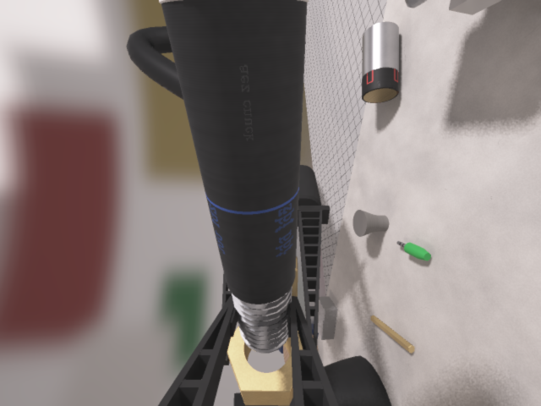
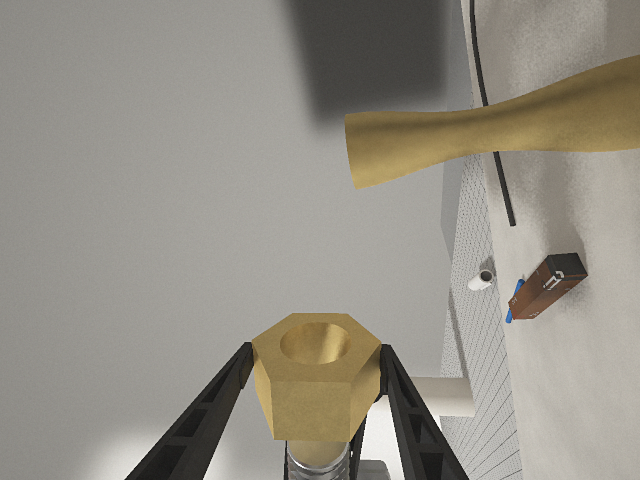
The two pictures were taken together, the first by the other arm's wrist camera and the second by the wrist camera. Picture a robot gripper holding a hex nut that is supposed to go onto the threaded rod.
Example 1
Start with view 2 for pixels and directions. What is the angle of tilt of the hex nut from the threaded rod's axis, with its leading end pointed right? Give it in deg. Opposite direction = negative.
0
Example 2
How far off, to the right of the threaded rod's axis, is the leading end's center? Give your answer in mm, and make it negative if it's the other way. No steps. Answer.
0.0
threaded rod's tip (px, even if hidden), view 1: (265, 326)
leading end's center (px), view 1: (267, 345)
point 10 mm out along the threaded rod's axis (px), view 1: (266, 336)
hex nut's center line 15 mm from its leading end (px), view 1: (268, 357)
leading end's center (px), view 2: (317, 391)
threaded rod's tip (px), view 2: (318, 436)
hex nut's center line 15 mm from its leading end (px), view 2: (316, 354)
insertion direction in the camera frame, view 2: [0.01, 0.97, 0.23]
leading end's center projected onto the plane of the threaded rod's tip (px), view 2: (318, 436)
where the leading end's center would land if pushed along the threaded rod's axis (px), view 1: (265, 326)
